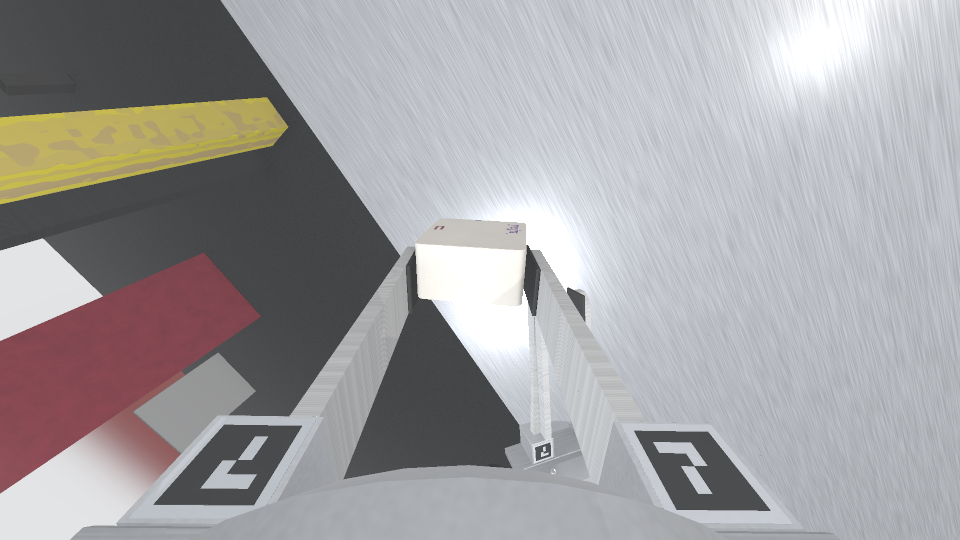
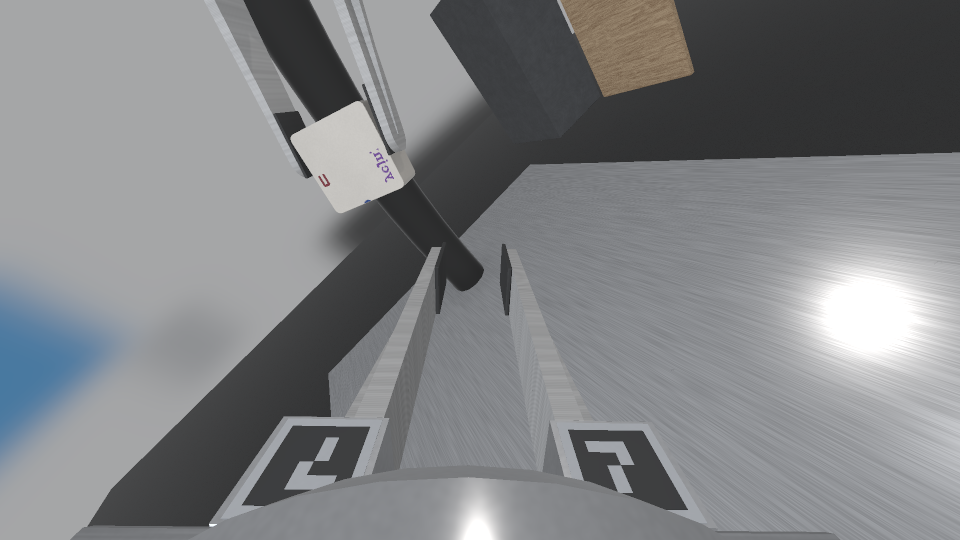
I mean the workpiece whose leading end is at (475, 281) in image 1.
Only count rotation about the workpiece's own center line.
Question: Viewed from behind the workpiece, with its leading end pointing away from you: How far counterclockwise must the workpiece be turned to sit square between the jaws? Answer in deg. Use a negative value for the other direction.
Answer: 8
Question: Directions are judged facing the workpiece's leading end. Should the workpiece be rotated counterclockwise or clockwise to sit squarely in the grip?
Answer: Clockwise
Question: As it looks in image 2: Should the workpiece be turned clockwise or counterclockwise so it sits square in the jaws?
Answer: Clockwise
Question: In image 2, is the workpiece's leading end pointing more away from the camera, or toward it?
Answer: Toward
